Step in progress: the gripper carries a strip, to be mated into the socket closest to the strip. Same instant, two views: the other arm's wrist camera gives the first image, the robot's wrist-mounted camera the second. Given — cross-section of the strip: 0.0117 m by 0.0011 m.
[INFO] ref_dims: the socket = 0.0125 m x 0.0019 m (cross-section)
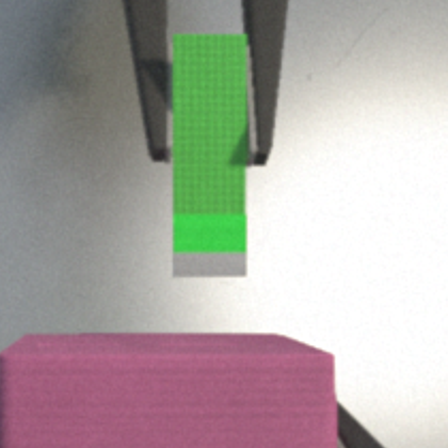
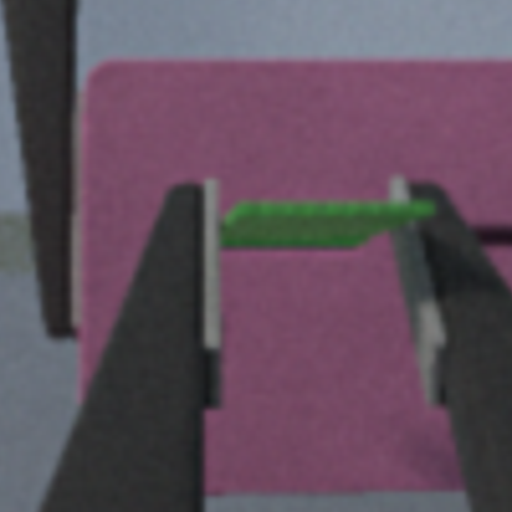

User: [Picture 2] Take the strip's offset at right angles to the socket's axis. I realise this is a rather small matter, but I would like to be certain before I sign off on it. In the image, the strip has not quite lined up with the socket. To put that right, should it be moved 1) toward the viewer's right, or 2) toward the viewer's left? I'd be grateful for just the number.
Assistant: 1
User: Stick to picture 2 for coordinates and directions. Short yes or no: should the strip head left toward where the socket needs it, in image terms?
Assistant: No
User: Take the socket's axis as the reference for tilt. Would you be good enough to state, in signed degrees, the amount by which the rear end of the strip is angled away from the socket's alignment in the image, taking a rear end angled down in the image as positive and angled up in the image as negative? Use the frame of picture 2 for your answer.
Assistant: -1.7°
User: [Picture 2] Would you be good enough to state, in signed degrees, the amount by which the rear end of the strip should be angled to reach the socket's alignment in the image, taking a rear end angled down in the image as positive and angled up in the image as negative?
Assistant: +1.7°
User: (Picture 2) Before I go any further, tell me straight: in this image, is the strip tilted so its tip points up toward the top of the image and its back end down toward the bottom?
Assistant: No
